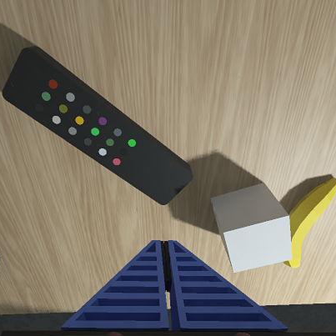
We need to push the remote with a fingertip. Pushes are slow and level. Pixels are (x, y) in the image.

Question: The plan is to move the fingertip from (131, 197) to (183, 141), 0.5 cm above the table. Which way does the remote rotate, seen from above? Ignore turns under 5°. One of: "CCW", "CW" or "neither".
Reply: CCW
